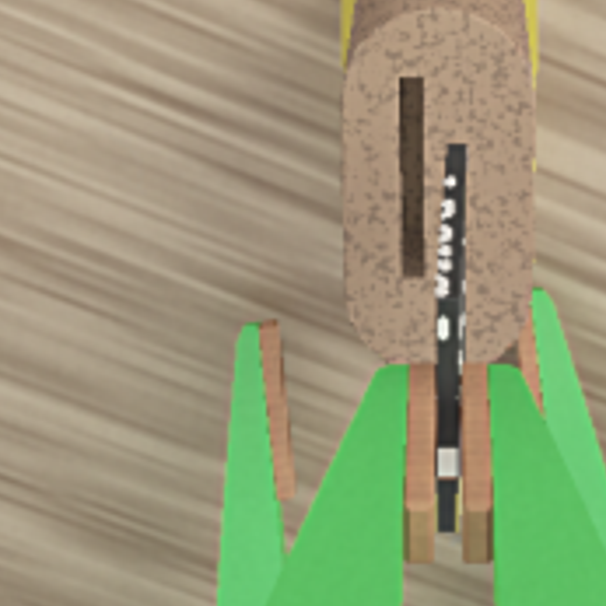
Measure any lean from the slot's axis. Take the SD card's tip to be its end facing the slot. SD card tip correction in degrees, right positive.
-1.7

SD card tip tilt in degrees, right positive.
1.7

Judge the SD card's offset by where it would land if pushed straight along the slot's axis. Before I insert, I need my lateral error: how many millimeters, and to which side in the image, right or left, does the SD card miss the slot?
4.9 mm, right

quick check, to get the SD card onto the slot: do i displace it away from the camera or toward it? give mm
toward the camera, 2.5 mm

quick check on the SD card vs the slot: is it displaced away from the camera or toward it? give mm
away from the camera, 2.5 mm
